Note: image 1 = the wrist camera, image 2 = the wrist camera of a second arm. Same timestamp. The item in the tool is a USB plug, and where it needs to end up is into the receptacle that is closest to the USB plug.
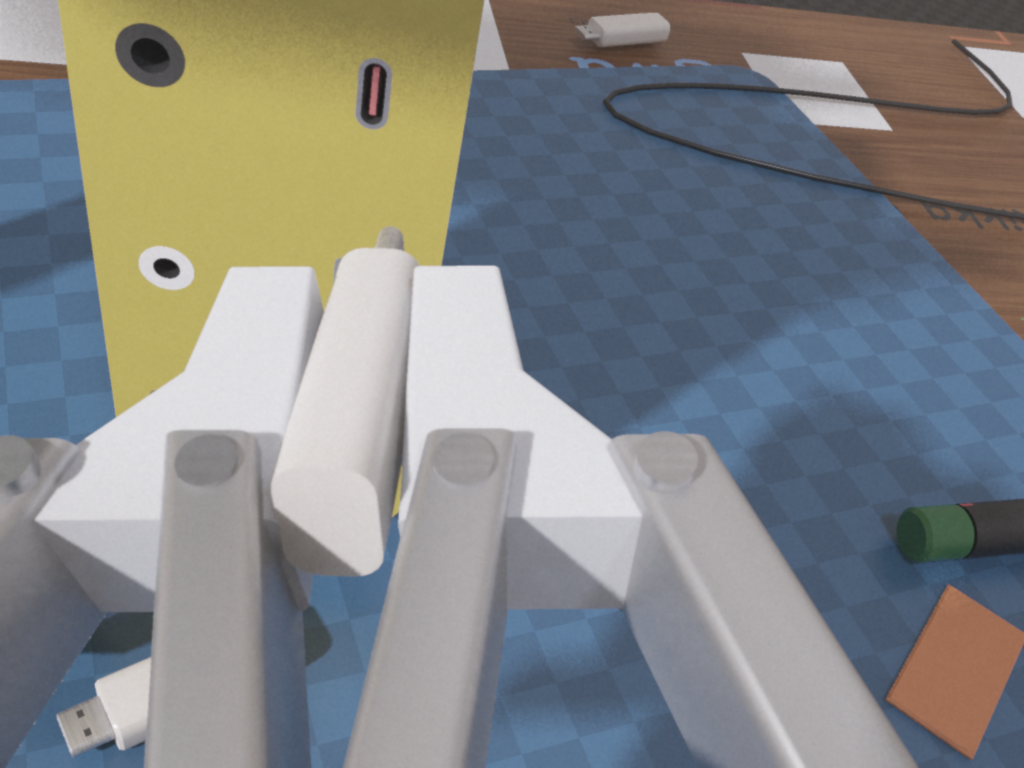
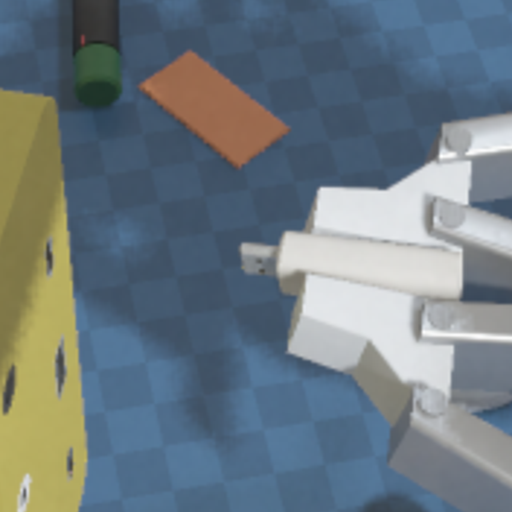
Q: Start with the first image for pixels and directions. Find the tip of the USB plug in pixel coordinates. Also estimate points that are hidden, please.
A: (393, 260)
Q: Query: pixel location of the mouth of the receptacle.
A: (373, 94)
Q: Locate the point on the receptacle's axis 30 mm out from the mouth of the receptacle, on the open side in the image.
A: (338, 237)
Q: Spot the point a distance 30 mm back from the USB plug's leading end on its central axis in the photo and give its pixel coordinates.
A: (344, 459)
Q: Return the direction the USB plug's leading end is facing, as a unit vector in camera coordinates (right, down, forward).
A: [0.04, -0.63, 0.78]
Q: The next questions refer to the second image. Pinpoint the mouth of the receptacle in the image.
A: (49, 257)
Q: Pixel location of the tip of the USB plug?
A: (243, 257)
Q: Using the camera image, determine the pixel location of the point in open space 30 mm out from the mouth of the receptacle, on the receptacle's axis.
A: (219, 284)
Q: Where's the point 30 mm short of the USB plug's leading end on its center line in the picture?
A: (416, 278)
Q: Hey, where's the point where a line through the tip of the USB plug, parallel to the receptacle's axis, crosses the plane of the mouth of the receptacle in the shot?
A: (57, 228)
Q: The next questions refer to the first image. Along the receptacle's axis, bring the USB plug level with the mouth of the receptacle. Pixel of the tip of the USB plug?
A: (422, 99)
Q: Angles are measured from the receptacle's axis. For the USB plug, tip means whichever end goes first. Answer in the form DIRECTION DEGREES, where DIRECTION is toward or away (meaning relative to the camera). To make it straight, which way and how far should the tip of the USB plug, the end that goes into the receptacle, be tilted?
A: toward 5
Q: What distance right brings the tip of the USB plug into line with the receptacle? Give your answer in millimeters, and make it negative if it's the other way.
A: -6
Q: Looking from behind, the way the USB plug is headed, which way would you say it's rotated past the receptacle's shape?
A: Counterclockwise.
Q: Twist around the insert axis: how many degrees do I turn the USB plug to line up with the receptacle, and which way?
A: 10°, clockwise
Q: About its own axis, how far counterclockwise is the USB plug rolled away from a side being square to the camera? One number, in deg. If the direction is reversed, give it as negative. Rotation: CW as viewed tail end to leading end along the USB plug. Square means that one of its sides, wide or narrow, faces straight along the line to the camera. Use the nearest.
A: 16
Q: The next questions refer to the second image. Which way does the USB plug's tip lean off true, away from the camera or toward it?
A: Away
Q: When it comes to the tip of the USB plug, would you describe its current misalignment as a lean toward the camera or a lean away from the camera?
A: Away
